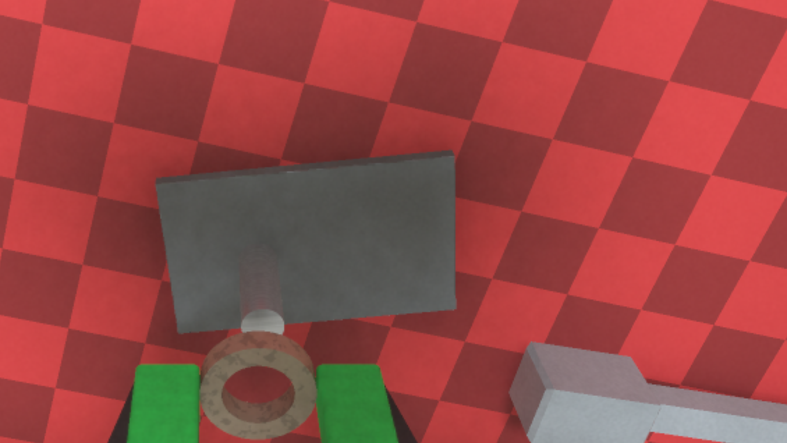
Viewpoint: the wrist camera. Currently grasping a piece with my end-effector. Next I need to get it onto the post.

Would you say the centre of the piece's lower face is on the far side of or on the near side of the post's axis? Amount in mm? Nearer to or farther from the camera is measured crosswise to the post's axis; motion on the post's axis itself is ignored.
0 mm
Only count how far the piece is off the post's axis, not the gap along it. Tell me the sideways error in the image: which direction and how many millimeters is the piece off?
Left, 1 mm
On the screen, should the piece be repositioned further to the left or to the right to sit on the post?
It should be repositioned further to the right.
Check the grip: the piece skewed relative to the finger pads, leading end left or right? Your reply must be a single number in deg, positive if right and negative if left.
+0.1
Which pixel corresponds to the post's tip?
(262, 326)
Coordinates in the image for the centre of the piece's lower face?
(257, 375)
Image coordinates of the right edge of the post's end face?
(284, 325)
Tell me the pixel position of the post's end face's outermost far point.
(263, 344)
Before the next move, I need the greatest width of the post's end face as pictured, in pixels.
43 px
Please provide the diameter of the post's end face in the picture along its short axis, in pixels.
35 px
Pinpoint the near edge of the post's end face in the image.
(261, 309)
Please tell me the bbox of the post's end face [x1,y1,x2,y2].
[241, 309, 284, 344]
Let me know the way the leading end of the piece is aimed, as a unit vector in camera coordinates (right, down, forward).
[0.00, -0.39, 0.92]
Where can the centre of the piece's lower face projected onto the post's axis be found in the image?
(266, 376)
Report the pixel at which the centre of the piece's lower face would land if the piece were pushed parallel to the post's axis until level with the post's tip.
(254, 325)
